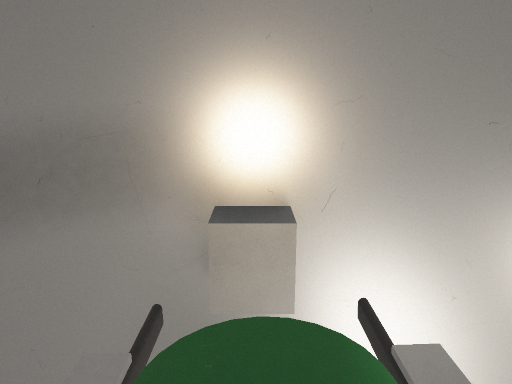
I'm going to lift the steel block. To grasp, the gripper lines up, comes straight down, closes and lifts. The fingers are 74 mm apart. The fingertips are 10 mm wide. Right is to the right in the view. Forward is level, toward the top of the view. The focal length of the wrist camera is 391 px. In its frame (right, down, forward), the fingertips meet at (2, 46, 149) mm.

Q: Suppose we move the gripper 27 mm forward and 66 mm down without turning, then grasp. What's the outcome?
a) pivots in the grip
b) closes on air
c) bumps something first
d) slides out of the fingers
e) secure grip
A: d

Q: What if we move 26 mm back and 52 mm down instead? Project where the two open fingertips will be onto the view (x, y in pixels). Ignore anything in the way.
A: (187, 308) and (328, 304)
